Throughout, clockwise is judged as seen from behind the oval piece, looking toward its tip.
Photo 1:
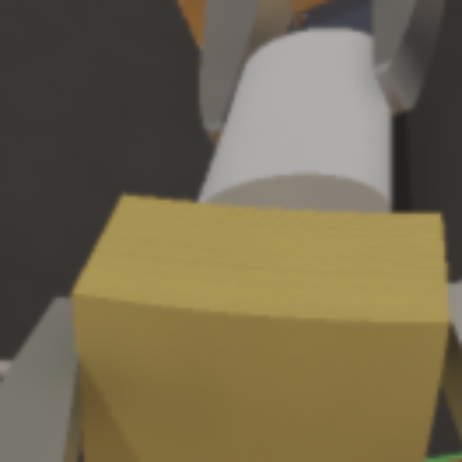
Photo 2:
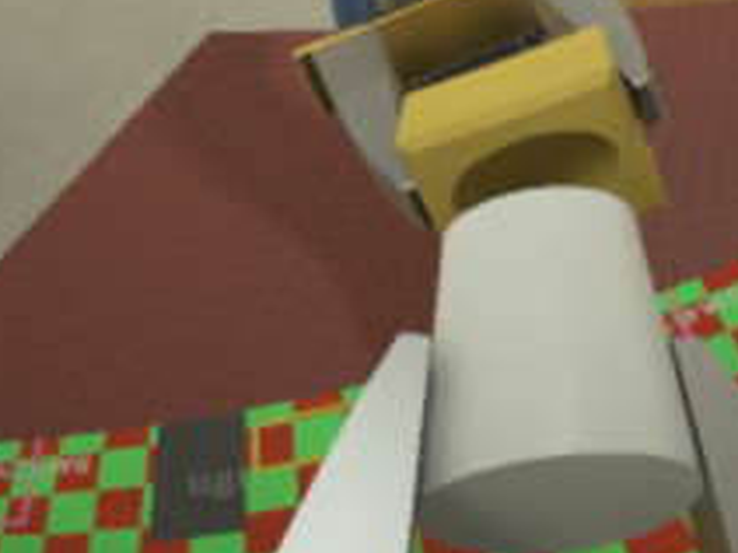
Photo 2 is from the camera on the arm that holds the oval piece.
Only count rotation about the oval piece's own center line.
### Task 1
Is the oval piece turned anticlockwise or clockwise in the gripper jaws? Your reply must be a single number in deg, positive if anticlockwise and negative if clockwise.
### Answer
+13
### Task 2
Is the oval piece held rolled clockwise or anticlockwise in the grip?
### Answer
anticlockwise
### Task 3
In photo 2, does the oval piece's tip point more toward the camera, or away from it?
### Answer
away
